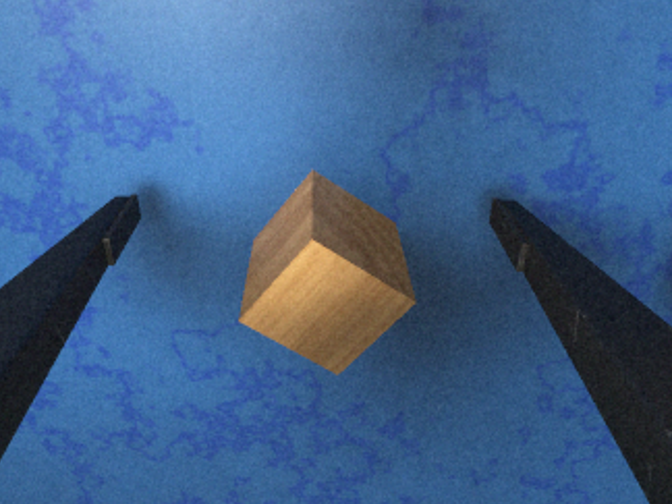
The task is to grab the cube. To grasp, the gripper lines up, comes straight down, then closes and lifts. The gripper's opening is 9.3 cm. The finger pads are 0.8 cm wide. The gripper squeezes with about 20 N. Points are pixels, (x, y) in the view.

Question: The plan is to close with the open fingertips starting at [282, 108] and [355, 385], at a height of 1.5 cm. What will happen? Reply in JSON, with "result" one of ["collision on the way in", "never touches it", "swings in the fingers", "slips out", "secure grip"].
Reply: {"result": "secure grip"}
